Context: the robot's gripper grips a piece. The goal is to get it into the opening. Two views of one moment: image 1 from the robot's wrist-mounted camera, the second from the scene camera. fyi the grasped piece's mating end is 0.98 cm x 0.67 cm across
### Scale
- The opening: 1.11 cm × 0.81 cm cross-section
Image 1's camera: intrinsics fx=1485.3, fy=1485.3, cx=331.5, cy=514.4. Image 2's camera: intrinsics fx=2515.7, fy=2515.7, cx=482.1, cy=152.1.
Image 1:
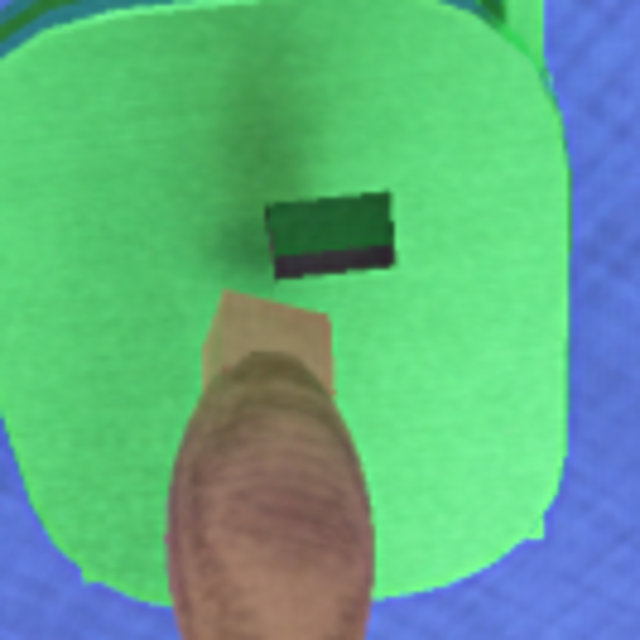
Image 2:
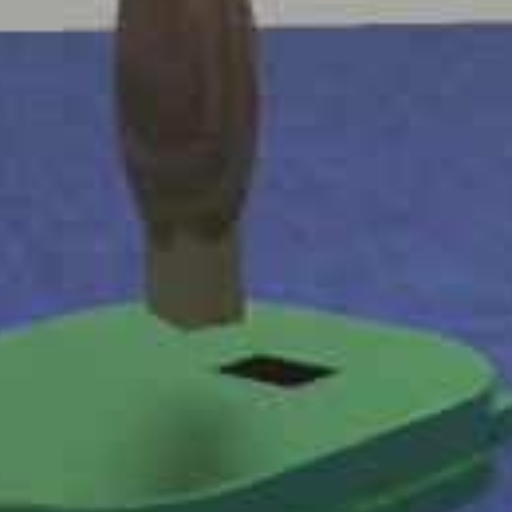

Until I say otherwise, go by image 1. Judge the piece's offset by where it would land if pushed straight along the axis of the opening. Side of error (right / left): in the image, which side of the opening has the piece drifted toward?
Left
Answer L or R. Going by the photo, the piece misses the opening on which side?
L
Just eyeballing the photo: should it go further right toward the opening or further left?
It should go further right.
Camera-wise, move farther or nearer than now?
Nearer
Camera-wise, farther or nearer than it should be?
Farther
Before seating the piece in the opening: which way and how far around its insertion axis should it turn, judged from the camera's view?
counterclockwise 25°
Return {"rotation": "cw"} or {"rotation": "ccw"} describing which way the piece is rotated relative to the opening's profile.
{"rotation": "cw"}
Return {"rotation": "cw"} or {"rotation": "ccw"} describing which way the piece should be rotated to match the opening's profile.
{"rotation": "ccw"}
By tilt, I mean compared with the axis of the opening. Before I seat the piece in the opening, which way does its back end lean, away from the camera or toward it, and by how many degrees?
Away from the camera, by 2 degrees.
